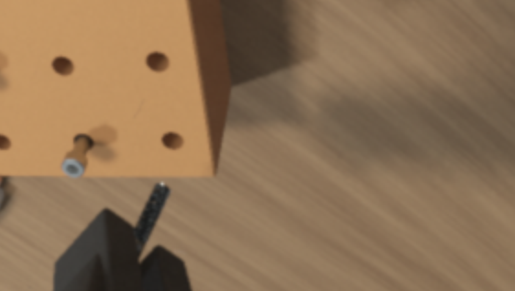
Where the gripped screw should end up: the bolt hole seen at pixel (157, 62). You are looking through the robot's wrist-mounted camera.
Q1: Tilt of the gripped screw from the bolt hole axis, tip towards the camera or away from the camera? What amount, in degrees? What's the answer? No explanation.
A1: towards, 20 deg
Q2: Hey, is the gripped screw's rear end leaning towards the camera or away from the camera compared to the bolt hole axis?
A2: away
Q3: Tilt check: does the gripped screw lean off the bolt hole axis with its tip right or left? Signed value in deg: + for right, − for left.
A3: +9
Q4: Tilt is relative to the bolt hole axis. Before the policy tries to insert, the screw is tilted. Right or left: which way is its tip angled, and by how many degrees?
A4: Right, 9 degrees
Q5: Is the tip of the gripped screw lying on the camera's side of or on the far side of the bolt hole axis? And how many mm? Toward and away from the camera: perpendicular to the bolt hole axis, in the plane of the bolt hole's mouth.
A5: far side, 8.3 mm
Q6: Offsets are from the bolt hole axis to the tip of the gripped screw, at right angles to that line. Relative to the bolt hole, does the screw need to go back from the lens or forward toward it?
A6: Forward toward the lens, 8.3 mm.
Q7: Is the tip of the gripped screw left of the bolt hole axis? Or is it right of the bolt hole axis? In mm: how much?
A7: right, 6.8 mm
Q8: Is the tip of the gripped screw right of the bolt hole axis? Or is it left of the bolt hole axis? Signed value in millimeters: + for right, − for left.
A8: +6.8
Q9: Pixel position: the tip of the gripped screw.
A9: [163, 187]
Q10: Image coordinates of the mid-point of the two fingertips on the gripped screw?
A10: [119, 263]
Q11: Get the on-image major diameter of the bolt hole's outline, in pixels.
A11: 25 px
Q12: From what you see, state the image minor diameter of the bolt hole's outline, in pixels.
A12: 20 px
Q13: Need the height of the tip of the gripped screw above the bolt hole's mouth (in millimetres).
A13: 21.6 mm
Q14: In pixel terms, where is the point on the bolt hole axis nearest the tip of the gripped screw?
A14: [132, 138]
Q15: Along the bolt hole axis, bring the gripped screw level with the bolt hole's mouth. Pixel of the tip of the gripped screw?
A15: [183, 108]
